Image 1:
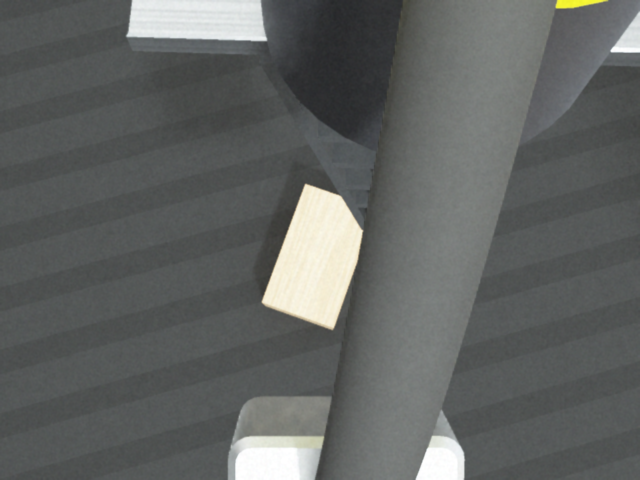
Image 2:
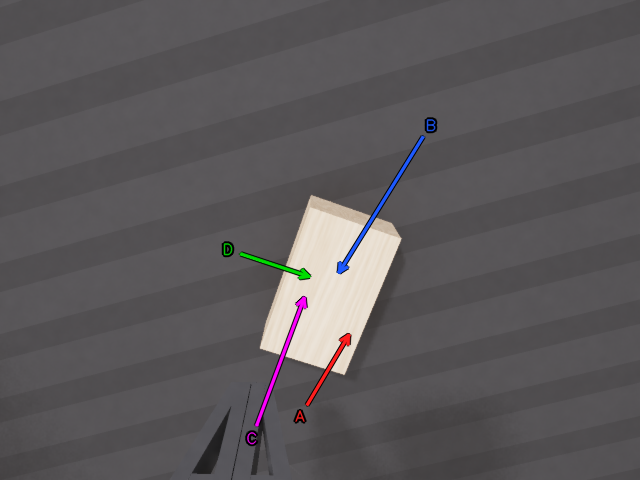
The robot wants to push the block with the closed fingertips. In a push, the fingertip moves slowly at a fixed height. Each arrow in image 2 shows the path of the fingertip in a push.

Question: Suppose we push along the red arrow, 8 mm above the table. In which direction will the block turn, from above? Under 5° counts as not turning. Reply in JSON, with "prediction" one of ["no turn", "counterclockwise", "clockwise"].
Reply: {"prediction": "counterclockwise"}
